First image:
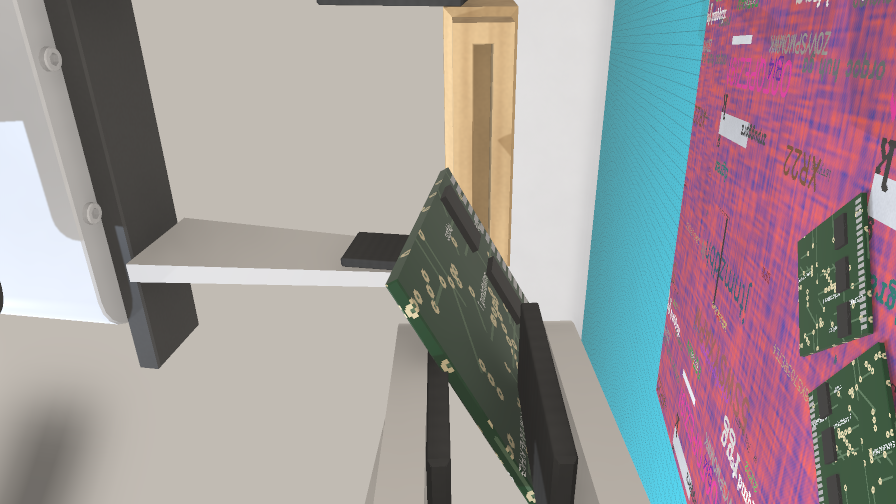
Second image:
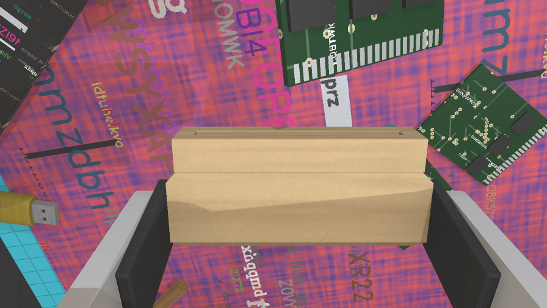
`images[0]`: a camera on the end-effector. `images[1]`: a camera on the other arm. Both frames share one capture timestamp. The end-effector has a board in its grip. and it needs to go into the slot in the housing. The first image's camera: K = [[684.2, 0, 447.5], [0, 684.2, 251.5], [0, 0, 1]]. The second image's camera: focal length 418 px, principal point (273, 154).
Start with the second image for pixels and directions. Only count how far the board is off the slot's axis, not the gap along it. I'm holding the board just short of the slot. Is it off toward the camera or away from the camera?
It's off away from the camera.

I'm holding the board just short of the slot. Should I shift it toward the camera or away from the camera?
I should shift it toward the camera.

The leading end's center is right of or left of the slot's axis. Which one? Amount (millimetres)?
14 mm right

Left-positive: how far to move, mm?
14 mm

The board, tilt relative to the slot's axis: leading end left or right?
Right

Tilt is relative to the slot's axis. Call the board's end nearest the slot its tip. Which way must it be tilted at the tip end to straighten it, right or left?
left

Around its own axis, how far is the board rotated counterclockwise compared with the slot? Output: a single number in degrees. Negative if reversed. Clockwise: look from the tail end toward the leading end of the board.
30

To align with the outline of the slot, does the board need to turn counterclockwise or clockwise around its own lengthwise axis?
Clockwise

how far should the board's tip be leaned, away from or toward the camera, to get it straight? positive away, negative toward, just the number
-8°

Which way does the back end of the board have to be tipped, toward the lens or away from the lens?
Away from the lens

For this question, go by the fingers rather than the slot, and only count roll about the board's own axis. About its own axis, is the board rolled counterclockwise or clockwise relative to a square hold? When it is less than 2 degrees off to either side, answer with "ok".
Counterclockwise
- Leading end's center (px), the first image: (503, 267)
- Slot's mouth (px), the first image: (482, 163)
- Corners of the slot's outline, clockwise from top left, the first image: (473, 44), (493, 44), (489, 264), (472, 265)
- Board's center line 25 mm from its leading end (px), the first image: (498, 329)
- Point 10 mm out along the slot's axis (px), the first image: (485, 182)
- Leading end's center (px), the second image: (370, 63)
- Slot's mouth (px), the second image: (298, 132)
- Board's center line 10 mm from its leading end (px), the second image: (369, 14)
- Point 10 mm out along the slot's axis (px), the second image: (299, 85)
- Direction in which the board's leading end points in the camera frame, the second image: [0.11, 0.91, 0.41]
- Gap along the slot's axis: 14 mm
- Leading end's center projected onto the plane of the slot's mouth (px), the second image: (366, 129)
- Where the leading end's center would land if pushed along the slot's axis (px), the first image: (497, 234)

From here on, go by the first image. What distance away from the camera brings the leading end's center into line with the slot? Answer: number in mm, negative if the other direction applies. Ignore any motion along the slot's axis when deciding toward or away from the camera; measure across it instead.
-15

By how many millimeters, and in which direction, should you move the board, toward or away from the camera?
15 mm toward the camera
